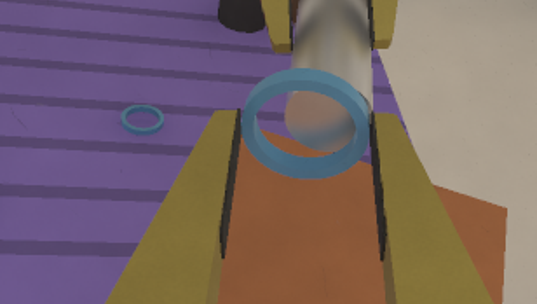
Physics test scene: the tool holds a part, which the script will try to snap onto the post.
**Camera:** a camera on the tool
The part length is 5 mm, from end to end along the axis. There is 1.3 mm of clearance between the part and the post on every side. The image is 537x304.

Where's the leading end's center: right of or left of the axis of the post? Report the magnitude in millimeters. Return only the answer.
5.4 mm left

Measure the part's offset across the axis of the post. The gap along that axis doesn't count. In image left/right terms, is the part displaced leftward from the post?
Yes

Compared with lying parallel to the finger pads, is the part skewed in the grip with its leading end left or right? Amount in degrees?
5 degrees right

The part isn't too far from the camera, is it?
No, it isn't.
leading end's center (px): [306, 119]
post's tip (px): [328, 118]
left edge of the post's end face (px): [284, 115]
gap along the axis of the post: 3.2 mm
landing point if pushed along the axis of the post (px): [307, 111]
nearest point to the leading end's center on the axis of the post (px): [328, 126]
